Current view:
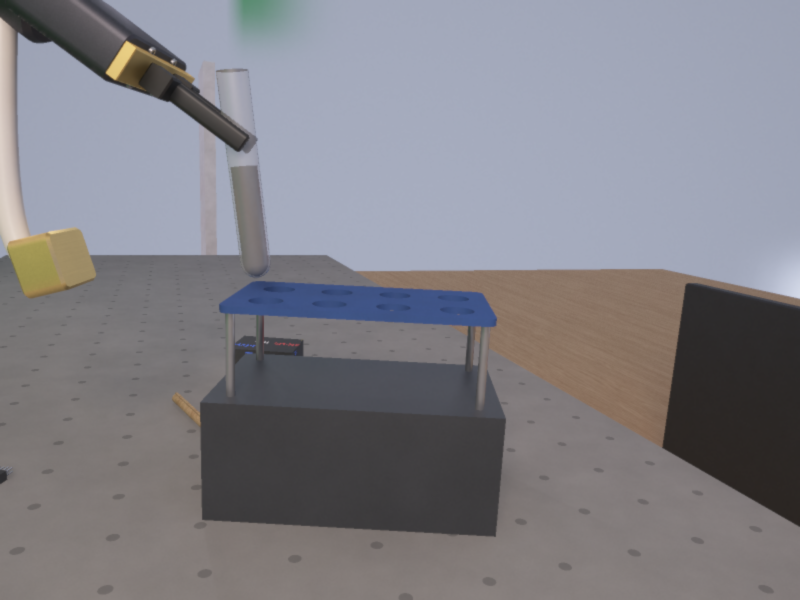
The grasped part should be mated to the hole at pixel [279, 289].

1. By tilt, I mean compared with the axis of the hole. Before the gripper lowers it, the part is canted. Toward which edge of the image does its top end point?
Left
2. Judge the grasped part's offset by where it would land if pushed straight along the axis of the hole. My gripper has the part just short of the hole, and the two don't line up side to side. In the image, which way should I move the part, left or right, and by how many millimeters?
Right, 12.7 mm
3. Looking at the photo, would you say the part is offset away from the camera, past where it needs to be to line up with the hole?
No
